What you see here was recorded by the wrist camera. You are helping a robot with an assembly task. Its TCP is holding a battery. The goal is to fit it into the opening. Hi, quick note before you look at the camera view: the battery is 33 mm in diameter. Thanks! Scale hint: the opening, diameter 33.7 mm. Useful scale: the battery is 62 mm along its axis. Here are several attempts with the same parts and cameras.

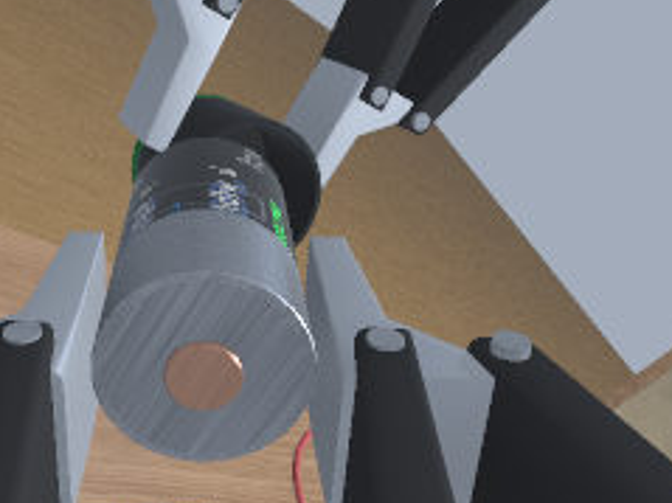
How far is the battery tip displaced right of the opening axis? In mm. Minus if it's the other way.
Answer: -13.8
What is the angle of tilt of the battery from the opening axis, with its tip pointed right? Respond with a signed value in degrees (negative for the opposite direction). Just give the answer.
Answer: 22
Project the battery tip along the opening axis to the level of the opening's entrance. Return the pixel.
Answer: [194, 200]
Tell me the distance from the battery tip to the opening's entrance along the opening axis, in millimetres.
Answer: 8.0 mm

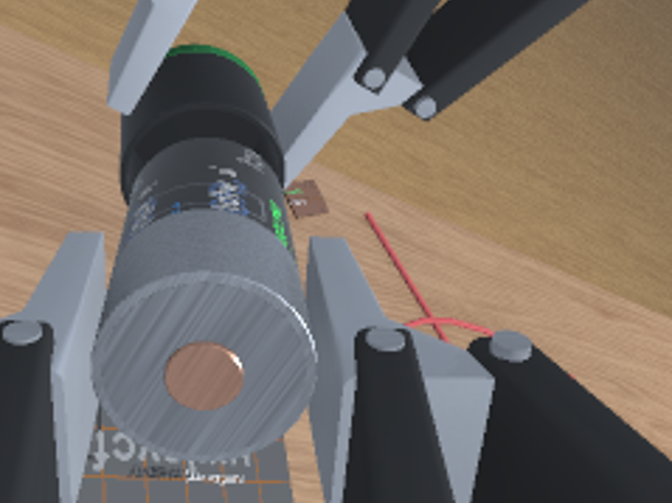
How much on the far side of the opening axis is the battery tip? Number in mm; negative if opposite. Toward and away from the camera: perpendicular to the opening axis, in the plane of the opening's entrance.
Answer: 2.2
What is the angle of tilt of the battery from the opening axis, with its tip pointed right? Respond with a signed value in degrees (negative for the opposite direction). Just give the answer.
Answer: 4
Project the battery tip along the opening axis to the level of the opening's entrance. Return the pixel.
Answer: [203, 187]
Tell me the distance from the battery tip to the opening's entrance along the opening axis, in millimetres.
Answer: 9.9 mm

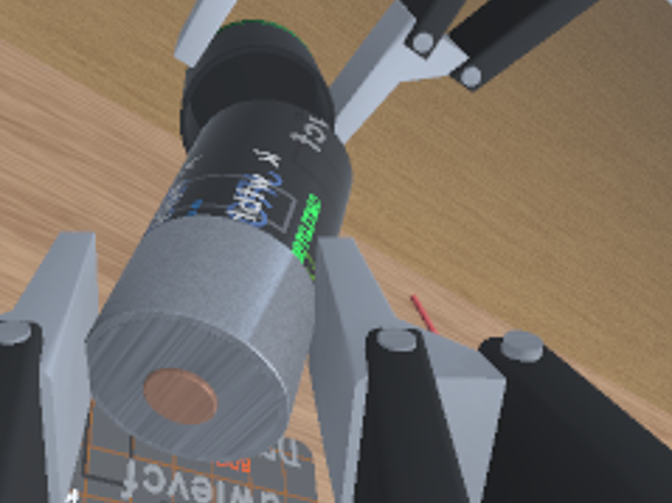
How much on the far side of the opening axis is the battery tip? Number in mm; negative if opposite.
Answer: 1.7
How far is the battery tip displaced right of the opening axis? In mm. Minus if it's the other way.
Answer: 1.4
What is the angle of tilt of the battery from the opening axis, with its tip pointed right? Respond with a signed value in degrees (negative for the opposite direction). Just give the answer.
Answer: 18
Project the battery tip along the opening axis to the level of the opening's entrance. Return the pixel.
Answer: [264, 129]
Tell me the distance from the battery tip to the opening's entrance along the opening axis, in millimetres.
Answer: 28.4 mm

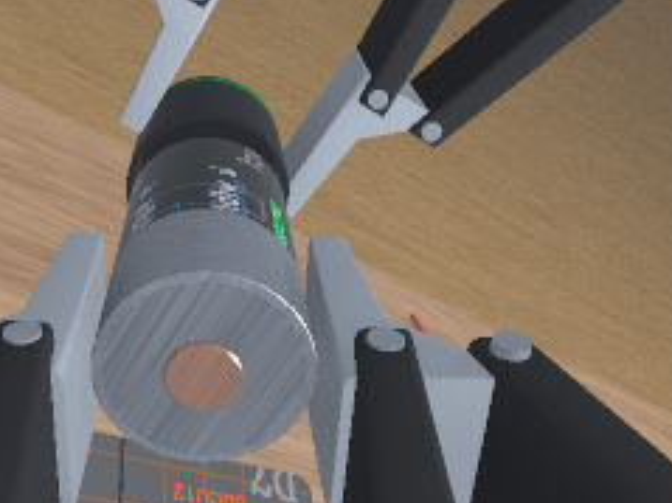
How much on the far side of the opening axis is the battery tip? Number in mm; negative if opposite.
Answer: 0.0
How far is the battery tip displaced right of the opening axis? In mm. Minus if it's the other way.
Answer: 0.0
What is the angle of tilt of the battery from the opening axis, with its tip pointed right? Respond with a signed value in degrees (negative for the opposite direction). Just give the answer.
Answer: 0
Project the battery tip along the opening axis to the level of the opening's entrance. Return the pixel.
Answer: [207, 192]
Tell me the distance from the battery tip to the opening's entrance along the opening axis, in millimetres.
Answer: 11.0 mm

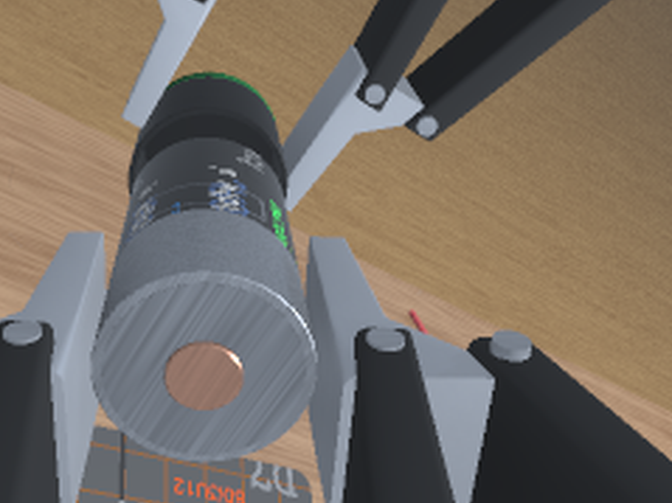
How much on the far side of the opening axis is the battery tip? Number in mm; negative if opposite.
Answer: 0.0
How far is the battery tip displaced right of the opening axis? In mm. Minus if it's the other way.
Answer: 0.0
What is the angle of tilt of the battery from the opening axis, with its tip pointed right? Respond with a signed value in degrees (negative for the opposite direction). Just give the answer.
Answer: 0
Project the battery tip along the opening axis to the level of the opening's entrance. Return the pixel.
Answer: [207, 185]
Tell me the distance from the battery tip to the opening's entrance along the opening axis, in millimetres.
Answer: 15.5 mm

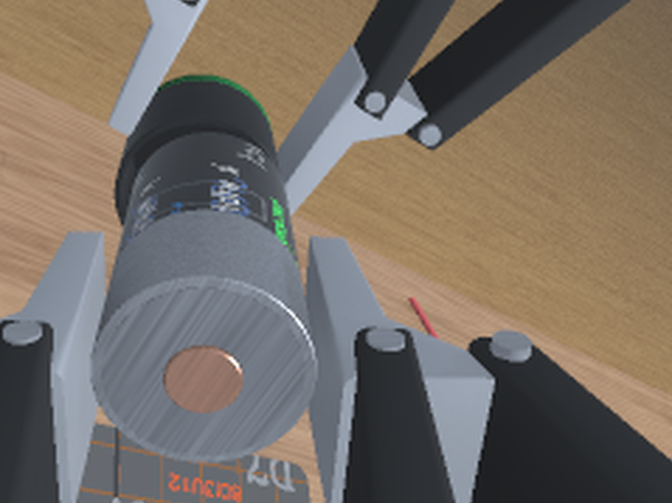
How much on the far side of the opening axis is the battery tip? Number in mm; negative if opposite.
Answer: -0.7
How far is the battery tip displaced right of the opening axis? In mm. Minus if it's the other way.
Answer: 2.3
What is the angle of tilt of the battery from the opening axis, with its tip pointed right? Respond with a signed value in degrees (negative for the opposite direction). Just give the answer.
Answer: 0
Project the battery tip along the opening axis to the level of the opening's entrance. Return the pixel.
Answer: [209, 195]
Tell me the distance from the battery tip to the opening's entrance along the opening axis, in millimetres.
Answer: 5.3 mm

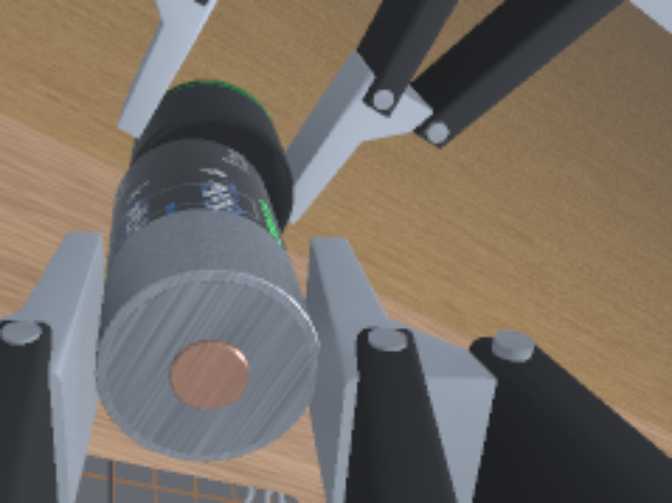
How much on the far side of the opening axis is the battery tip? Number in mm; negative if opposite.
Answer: 1.6
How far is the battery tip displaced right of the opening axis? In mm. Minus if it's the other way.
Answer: -4.3
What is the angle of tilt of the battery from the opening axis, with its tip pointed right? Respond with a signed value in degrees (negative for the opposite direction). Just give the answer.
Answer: -2
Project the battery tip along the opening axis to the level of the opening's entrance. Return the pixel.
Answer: [191, 204]
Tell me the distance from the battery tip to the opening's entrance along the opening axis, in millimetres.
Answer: 4.9 mm

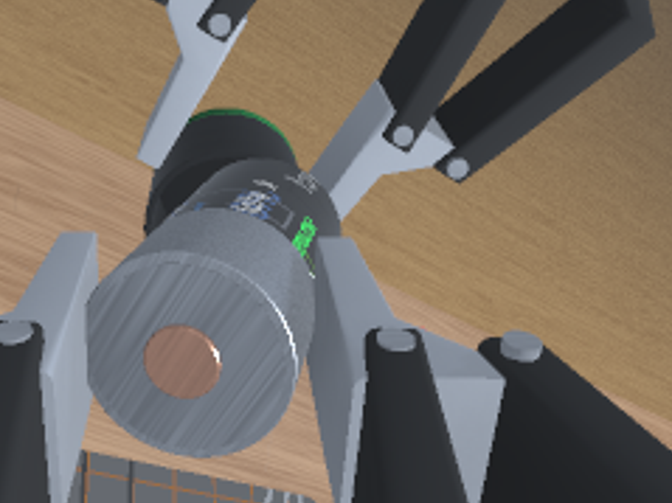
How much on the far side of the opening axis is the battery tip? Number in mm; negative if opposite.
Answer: -0.7
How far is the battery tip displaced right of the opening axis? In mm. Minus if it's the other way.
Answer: 7.7
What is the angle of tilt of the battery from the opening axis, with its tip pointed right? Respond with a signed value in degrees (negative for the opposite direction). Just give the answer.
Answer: 14
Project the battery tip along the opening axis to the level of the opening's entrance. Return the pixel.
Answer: [262, 224]
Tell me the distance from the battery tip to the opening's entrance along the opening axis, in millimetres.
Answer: 4.6 mm
